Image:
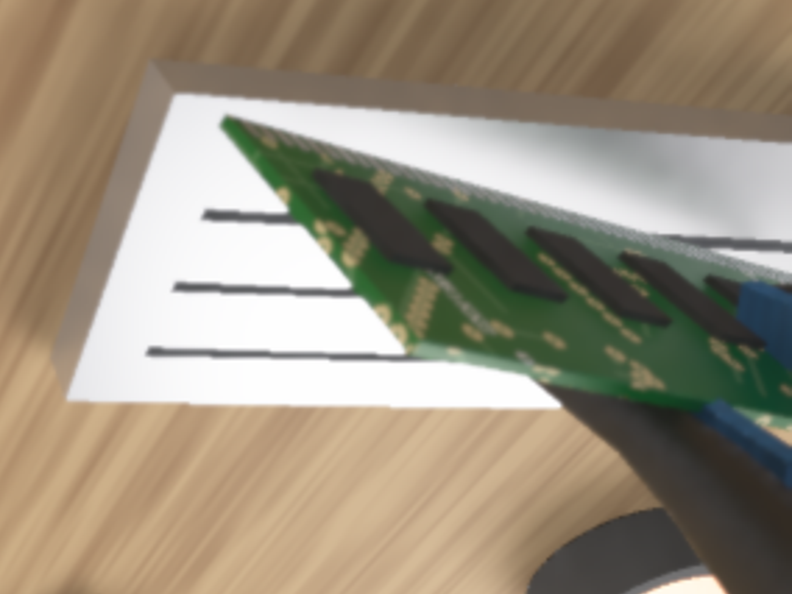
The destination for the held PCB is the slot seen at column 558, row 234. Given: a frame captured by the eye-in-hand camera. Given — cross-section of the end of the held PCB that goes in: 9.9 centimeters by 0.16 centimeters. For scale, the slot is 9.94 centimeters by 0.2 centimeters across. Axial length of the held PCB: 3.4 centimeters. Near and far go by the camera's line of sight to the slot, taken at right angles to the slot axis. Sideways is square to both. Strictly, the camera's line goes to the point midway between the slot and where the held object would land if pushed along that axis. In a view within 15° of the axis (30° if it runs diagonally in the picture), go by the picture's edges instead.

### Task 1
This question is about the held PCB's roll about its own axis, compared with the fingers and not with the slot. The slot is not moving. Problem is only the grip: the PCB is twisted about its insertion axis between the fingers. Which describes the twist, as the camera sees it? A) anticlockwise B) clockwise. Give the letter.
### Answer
B
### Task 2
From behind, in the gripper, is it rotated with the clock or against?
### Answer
with
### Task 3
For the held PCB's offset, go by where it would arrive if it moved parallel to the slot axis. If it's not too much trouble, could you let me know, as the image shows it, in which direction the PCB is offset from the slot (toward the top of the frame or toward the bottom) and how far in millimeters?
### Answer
Toward the top of the frame, 2.1 mm
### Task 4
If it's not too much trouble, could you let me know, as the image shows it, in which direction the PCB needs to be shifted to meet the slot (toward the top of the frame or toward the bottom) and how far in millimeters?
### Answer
Toward the bottom of the frame, 2.1 mm
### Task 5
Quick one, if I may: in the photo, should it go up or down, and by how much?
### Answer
Down, 2.1 mm
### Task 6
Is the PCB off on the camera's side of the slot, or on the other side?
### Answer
the camera's side
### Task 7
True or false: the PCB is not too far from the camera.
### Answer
True
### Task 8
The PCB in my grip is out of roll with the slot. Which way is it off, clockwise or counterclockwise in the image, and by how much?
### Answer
Clockwise, by 12°.
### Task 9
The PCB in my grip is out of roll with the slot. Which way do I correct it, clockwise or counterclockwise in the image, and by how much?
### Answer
Counterclockwise, by 12°.
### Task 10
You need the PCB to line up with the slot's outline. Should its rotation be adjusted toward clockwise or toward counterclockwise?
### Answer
It should be adjusted toward counterclockwise.
